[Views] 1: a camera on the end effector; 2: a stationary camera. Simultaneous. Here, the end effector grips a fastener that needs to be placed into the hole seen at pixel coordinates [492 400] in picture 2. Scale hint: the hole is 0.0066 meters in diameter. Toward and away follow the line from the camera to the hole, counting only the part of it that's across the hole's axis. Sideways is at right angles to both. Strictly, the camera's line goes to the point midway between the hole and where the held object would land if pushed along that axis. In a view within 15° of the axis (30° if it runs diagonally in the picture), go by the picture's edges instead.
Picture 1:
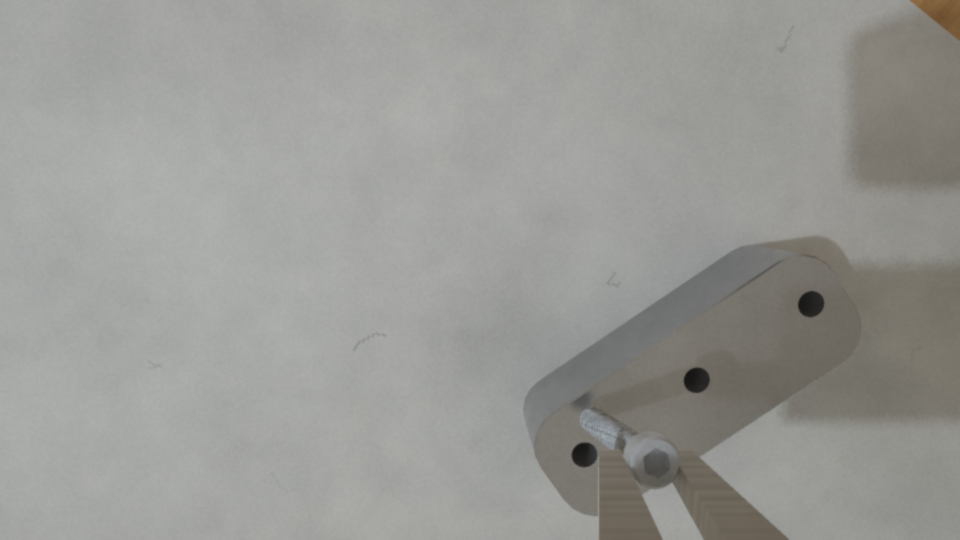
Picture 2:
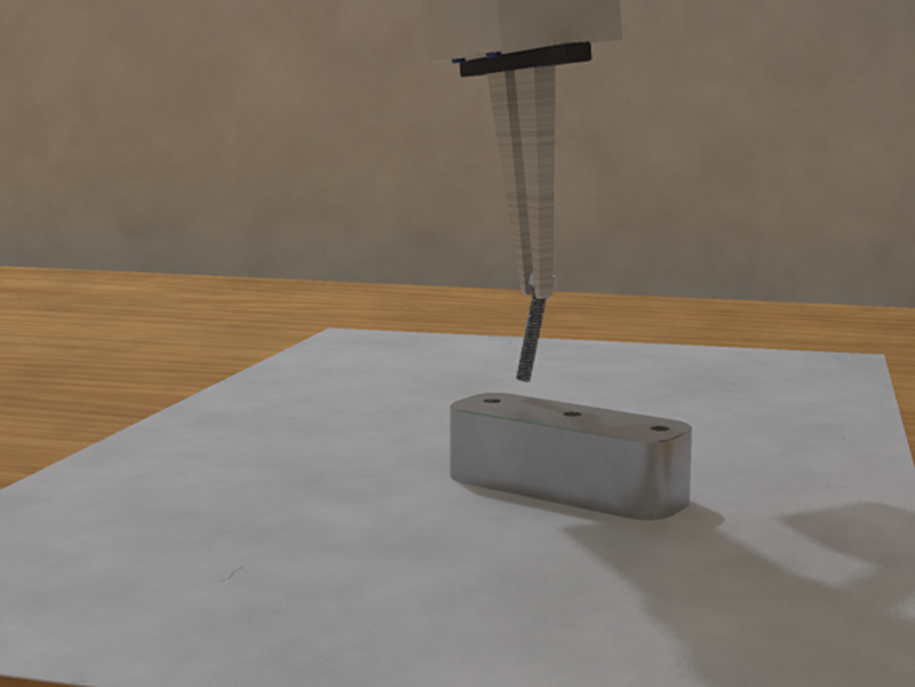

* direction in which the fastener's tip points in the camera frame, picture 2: [-0.18, 0.96, 0.21]
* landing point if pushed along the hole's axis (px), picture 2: [522, 398]
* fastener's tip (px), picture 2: [522, 380]
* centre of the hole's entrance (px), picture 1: [584, 454]
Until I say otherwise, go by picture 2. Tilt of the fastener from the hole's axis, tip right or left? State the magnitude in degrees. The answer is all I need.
11° left
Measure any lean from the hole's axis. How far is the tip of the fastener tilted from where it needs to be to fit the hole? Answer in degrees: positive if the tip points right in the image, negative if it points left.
-11°
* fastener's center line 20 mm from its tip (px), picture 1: [619, 438]
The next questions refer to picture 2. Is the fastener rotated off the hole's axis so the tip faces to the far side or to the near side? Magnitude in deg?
1° to the far side
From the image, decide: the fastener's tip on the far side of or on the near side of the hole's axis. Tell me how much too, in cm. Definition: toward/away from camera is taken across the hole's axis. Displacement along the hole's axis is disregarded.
0.4 cm to the far side
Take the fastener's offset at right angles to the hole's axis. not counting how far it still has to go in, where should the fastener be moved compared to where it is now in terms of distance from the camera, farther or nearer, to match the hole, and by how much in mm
nearer, 4 mm
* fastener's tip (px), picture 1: [591, 419]
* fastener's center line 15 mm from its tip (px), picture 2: [530, 340]
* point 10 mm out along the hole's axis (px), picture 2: [492, 373]
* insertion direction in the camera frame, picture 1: [-0.04, -0.13, 0.99]
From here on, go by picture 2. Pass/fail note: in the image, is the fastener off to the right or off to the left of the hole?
Off to the right
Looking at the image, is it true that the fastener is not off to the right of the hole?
No
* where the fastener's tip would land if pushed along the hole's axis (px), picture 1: [585, 409]
